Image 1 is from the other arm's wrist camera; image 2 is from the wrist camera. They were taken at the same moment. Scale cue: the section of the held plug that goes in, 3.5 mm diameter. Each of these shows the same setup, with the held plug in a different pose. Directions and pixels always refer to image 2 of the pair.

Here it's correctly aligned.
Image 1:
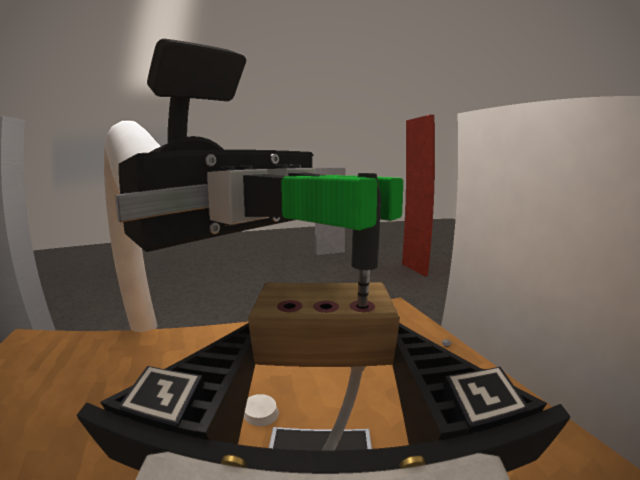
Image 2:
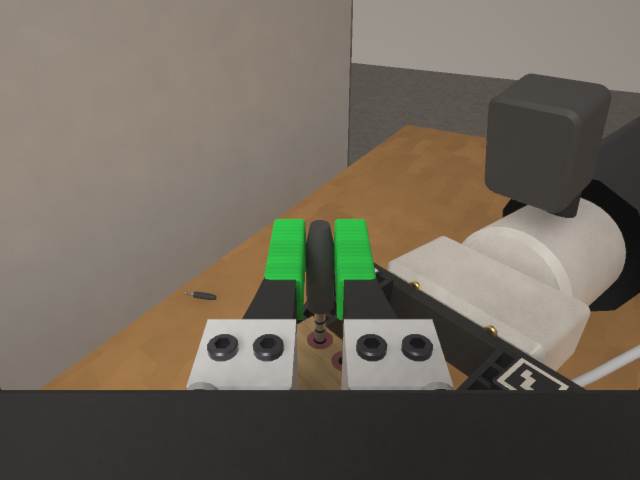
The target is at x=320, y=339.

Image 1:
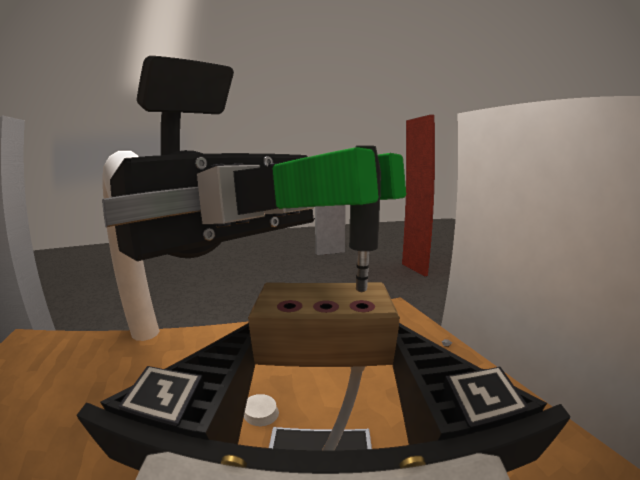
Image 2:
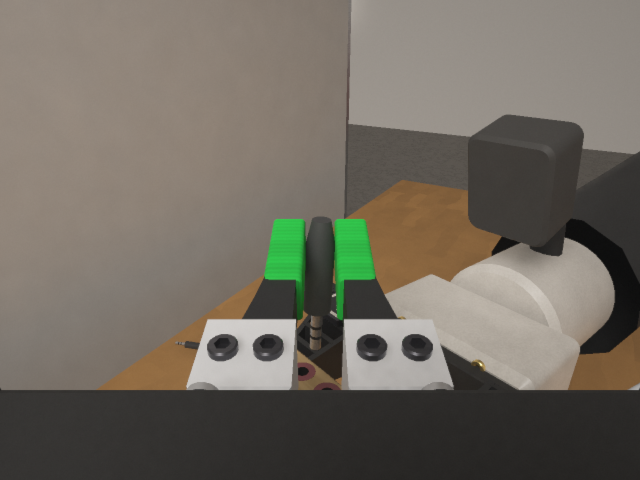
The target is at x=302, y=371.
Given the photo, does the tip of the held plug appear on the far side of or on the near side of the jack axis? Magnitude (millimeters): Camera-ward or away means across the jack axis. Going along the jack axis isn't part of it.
Far side, 1.6 mm
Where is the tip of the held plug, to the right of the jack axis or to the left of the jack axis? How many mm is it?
Right, 4.1 mm
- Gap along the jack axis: 7.7 mm

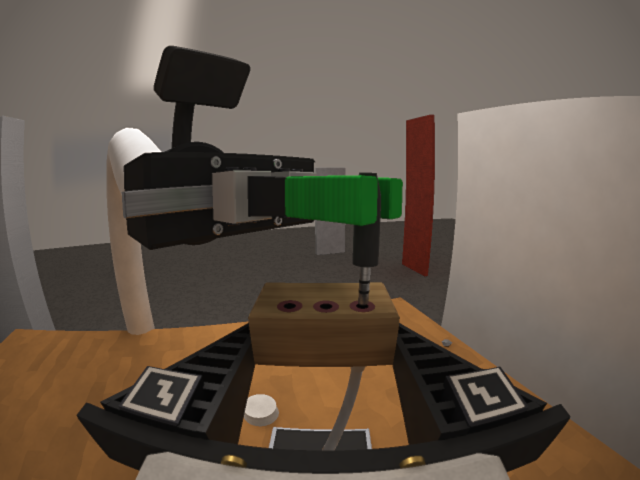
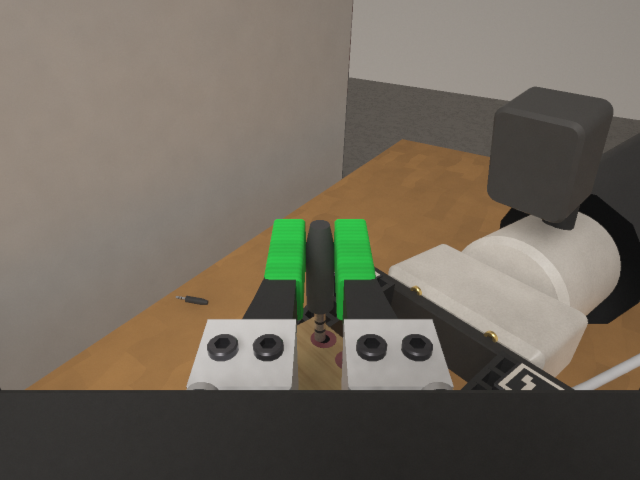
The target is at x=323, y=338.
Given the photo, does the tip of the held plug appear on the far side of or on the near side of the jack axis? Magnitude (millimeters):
Near side, 0.5 mm
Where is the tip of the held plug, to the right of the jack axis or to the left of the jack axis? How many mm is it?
Left, 1.1 mm
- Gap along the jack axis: 0.2 mm

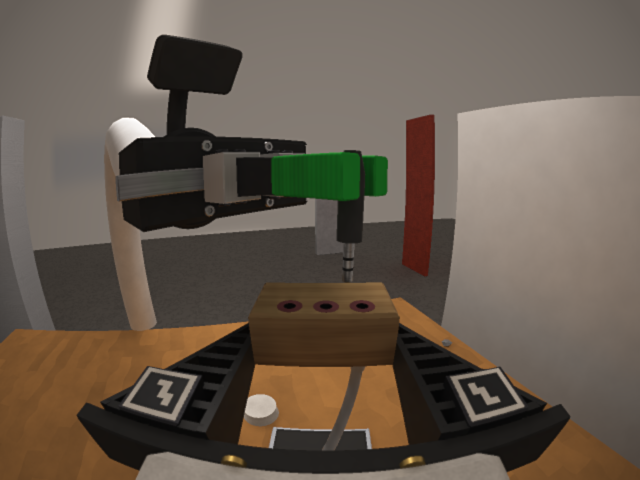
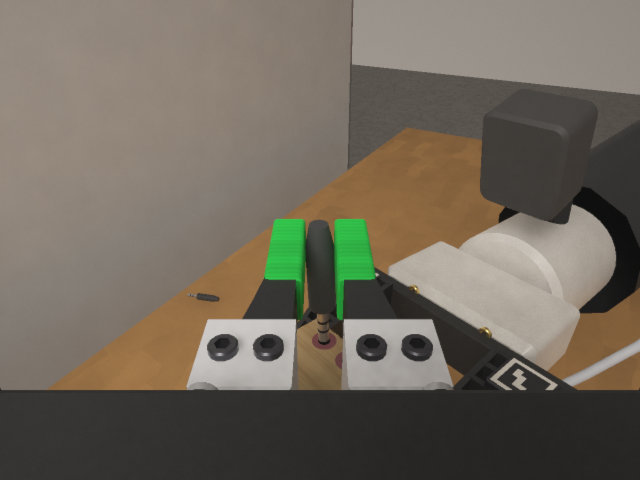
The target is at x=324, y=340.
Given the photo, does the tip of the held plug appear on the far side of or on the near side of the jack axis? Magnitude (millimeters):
Near side, 6.6 mm
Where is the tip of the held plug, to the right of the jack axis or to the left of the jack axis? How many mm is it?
Left, 0.1 mm
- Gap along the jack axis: 6.9 mm
